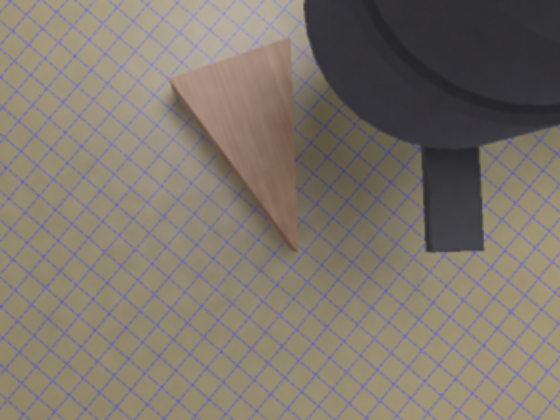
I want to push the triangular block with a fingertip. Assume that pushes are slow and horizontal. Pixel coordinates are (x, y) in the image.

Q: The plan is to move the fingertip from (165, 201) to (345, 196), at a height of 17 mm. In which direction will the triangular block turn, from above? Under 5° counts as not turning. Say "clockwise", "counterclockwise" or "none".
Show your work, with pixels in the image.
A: In the image, it goes mostly right.
The center of mass is at (250, 126).
The push's line passes below the center of mass.
Pushing right, below the center of mass, turns it counterclockwise.
Answer: counterclockwise
